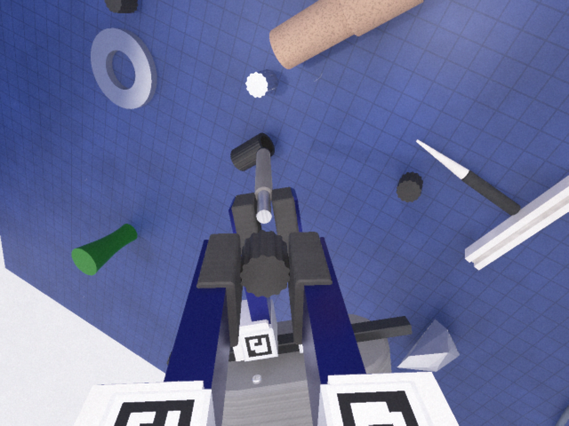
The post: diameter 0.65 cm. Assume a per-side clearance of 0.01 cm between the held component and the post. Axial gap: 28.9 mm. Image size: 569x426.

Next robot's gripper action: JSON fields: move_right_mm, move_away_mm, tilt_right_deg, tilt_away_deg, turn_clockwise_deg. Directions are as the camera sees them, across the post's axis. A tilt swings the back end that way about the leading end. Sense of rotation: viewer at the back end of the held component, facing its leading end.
{"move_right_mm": -0.1, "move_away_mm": 0.0, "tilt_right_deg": 0, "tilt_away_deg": 0, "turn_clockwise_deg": 0}

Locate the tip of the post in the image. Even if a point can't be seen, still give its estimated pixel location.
(264, 216)

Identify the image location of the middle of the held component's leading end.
(264, 250)

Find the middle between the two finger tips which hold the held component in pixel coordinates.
(265, 261)

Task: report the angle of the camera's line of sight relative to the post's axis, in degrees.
25°

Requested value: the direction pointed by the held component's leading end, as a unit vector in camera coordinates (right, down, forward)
[-0.05, -0.43, 0.90]

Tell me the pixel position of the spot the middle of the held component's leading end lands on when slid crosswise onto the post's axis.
(264, 250)

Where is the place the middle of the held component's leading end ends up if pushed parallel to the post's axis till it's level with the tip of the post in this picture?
(264, 216)
